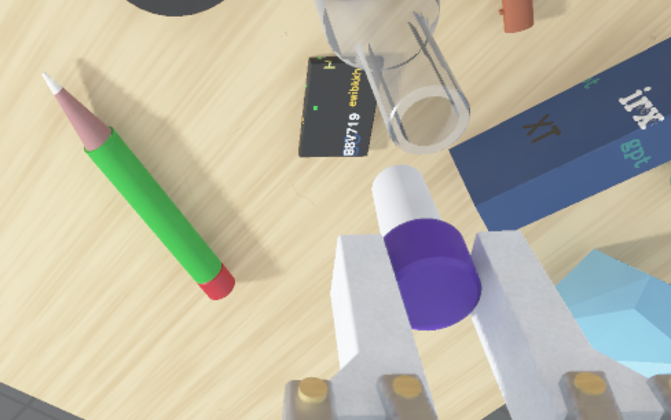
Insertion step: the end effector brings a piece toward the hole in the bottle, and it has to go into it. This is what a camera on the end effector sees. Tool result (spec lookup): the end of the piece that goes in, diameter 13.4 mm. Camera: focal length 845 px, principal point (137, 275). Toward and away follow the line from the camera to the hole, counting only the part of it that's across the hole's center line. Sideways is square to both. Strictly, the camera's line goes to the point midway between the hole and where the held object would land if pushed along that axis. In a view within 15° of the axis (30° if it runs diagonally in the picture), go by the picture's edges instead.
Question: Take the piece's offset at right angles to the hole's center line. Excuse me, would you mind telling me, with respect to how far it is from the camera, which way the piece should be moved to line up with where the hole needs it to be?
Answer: Nearer the camera
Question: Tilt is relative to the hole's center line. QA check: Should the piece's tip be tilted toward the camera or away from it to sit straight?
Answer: The tip should be tilted 5° toward the camera.
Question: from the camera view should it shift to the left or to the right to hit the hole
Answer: to the right
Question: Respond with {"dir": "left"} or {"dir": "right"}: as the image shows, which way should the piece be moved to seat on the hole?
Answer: {"dir": "right"}
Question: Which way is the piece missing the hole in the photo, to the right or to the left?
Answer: It's missing it to the left.
